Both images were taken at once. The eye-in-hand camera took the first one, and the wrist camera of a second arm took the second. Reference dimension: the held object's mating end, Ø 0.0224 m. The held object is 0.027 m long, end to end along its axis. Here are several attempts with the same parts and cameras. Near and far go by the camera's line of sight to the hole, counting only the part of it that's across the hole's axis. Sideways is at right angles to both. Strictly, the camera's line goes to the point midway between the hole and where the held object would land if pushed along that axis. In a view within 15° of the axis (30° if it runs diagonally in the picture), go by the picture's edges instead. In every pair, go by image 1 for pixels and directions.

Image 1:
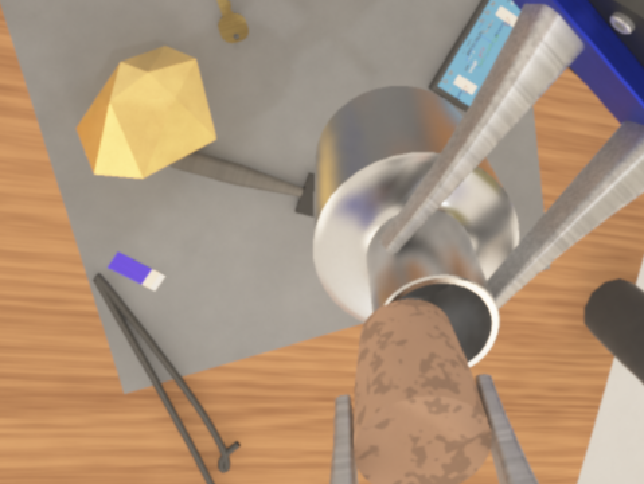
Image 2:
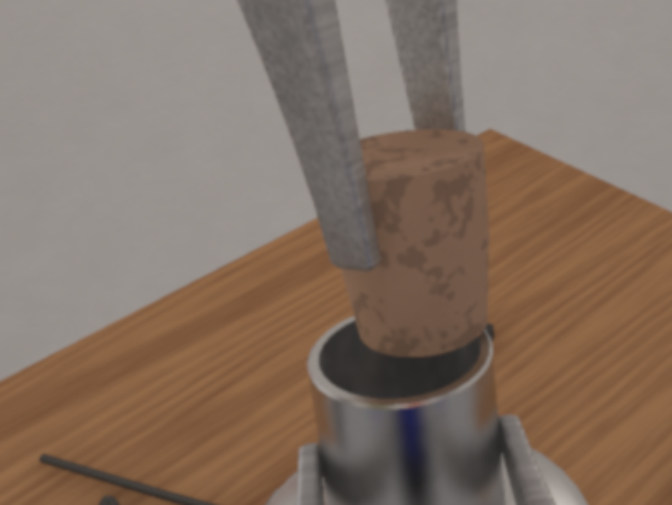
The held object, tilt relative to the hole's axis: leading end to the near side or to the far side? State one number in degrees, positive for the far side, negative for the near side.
-2
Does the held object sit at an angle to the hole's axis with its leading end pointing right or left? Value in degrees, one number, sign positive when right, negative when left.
+1
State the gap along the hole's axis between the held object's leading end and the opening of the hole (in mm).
1 mm

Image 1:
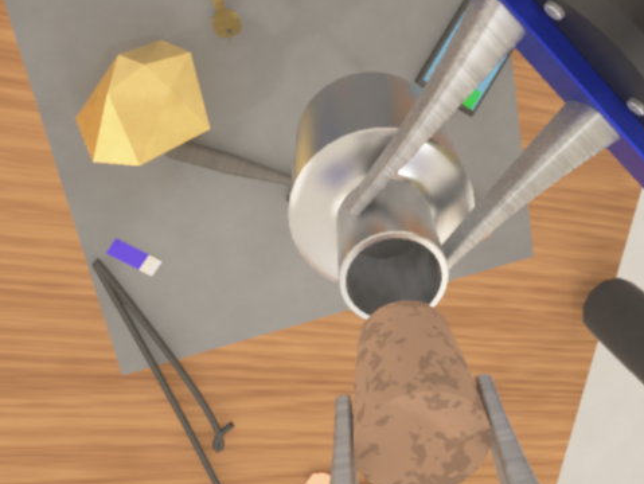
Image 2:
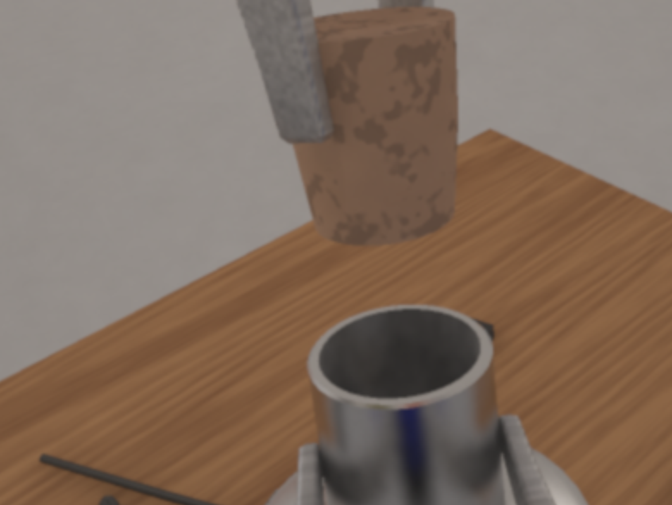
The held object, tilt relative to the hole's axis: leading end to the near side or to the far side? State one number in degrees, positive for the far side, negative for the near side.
0
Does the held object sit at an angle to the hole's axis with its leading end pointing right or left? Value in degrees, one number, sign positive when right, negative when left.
0
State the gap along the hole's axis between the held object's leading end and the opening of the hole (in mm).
21 mm

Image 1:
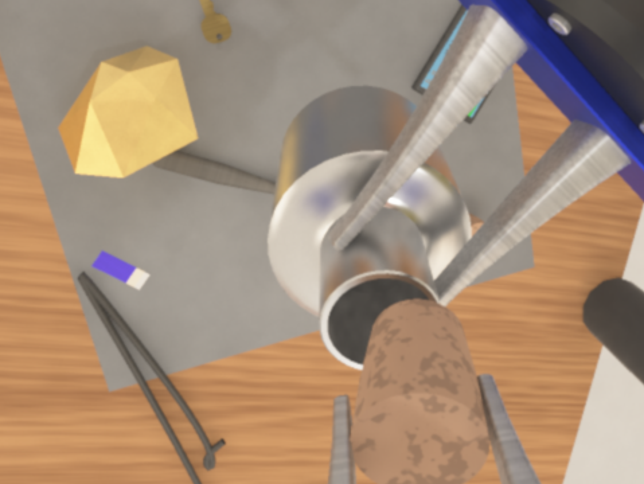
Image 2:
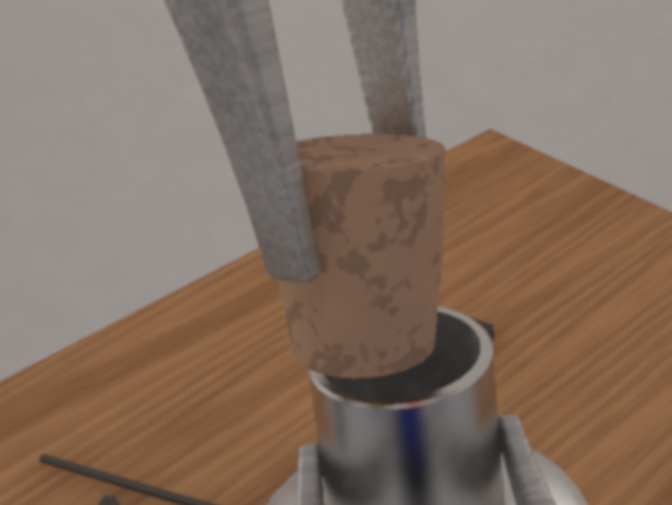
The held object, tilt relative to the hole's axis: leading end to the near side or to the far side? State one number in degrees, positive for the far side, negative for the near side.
0
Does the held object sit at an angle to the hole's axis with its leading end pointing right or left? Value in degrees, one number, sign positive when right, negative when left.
+7
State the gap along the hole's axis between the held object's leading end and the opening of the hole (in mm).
5 mm

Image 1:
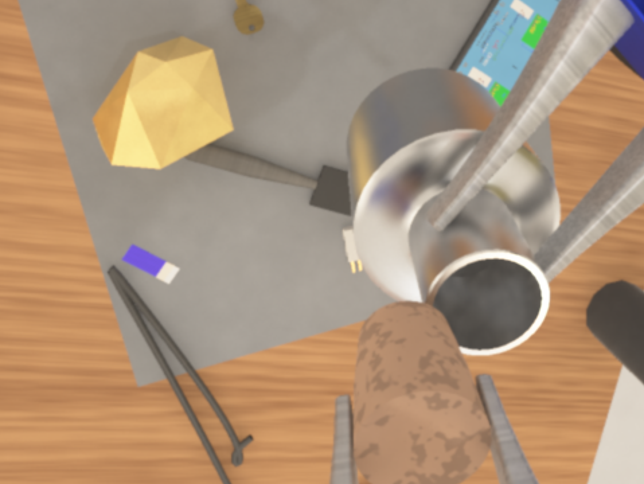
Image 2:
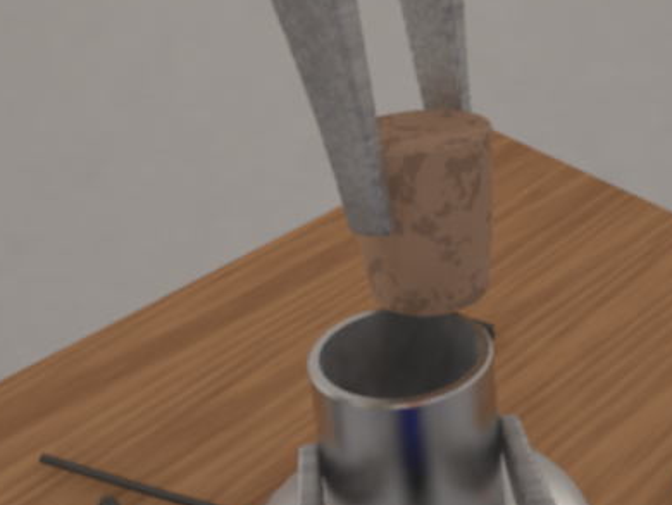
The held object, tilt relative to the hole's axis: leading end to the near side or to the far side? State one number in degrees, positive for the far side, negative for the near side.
0
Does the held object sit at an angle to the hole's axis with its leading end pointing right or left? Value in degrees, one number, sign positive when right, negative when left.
0
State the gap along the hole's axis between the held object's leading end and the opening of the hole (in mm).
0 mm

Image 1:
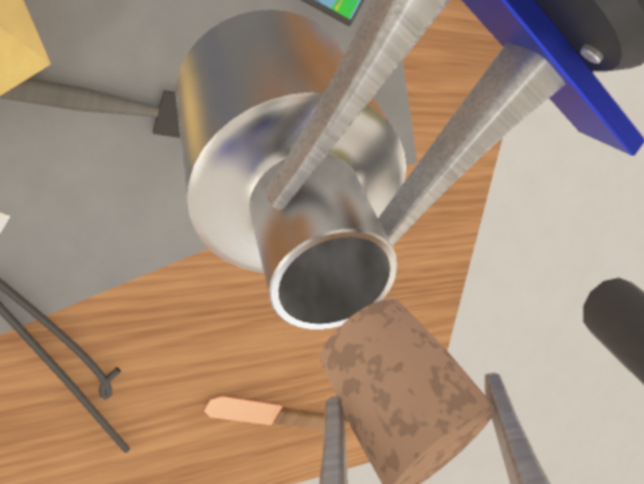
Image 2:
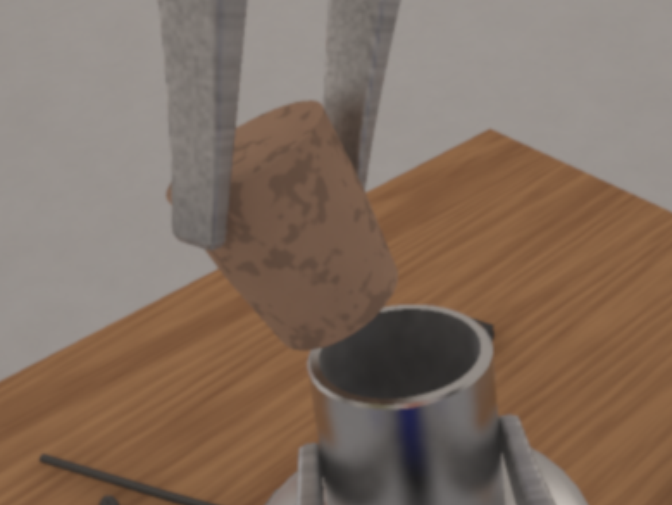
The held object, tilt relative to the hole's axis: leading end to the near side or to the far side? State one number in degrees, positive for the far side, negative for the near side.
-17
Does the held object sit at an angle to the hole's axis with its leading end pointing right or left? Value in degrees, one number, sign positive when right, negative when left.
-14
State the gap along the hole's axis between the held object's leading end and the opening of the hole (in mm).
7 mm

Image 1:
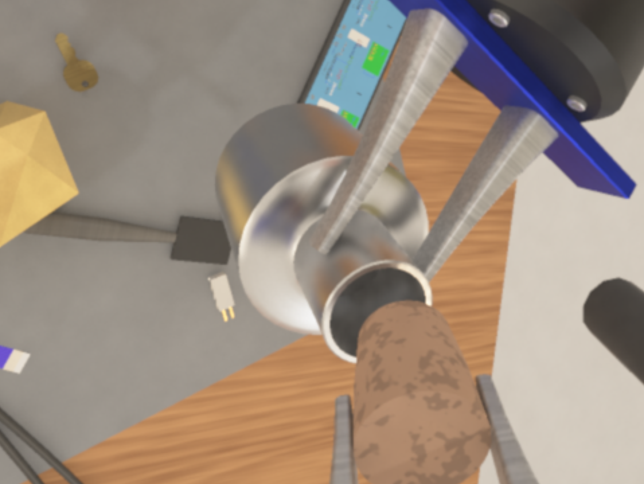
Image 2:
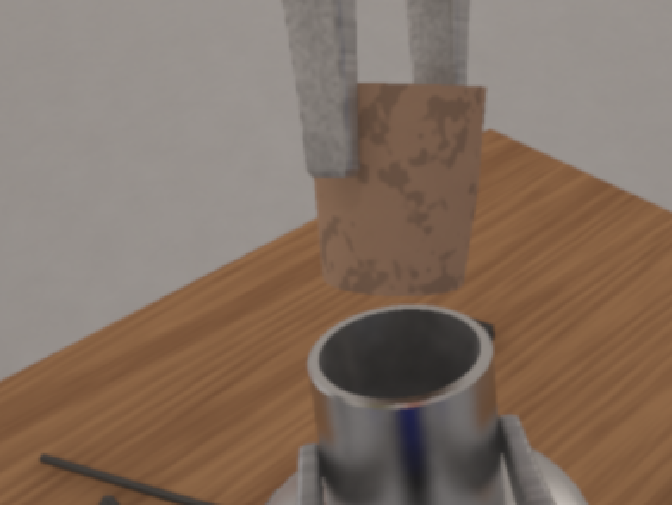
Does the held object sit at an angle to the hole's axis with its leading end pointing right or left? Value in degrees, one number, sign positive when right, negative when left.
+15
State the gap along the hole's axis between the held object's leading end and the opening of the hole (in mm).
12 mm
